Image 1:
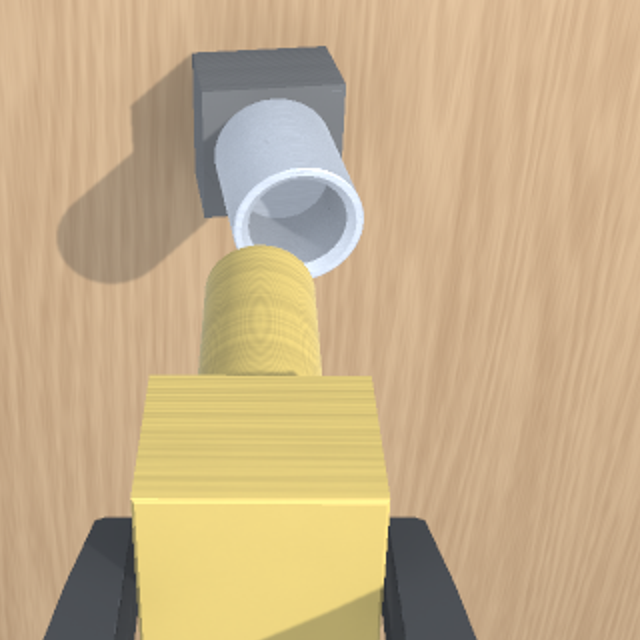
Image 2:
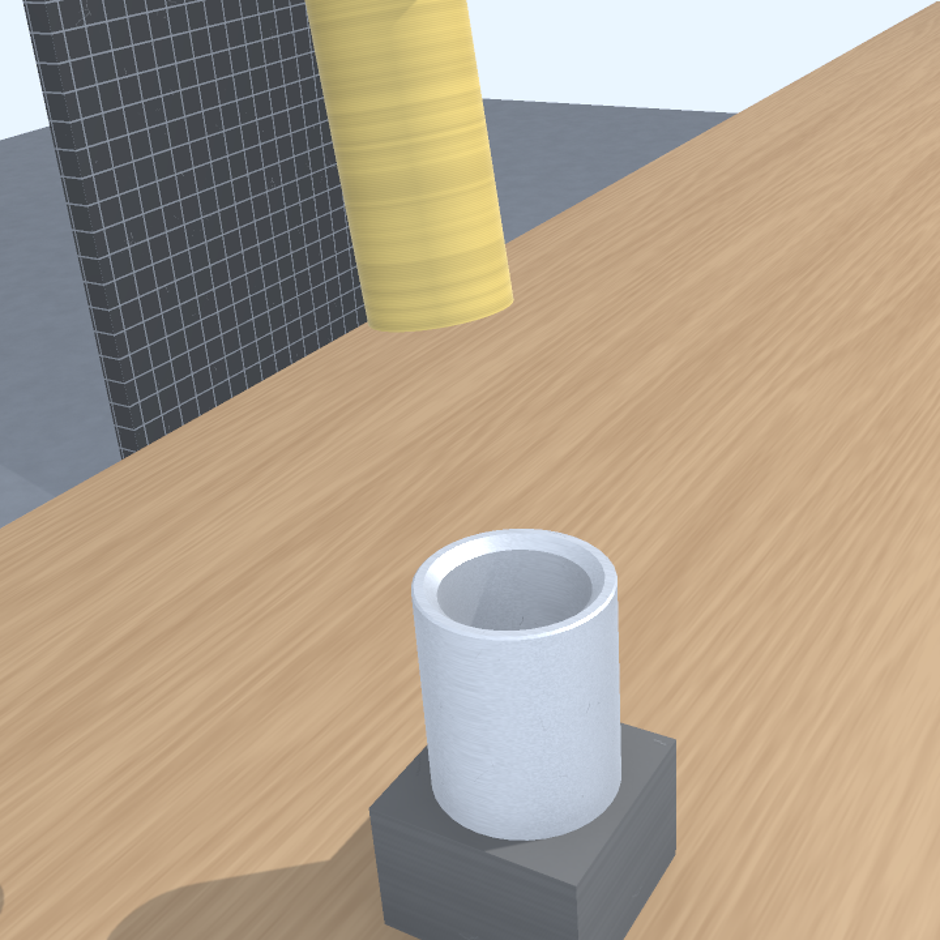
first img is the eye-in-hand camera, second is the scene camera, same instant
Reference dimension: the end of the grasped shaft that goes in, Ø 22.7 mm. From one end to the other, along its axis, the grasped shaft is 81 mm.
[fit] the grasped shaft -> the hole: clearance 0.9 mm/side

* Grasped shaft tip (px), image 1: (260,293)
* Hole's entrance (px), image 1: (299,227)
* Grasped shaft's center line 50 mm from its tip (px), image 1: (260,451)
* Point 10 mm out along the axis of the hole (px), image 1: (306,249)
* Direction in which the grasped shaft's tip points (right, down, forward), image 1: [0.00, -0.46, 0.89]
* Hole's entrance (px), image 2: (513,578)
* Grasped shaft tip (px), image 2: (440,311)
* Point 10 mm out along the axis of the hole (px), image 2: (510,523)
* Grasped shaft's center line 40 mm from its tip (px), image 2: (393,42)
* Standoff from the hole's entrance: 3.91 cm
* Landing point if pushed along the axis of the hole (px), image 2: (459,531)
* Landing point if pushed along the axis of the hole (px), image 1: (235,198)

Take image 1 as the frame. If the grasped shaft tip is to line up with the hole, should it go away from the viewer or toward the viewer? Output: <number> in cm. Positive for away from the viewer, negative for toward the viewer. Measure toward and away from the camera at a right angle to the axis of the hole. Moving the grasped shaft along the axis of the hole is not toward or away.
1.32

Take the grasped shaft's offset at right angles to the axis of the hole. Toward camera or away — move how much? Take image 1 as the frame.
13.2 mm away from the camera.

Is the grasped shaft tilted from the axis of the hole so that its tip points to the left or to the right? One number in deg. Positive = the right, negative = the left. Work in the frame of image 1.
7

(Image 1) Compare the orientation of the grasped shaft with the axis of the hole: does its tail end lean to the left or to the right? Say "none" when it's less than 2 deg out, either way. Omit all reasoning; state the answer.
Left

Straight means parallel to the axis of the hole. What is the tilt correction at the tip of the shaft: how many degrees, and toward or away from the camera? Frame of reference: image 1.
6° toward the camera

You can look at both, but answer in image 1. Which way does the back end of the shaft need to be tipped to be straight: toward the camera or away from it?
The back end needs to be tipped away from the camera.

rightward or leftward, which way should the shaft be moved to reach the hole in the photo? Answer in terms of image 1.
rightward
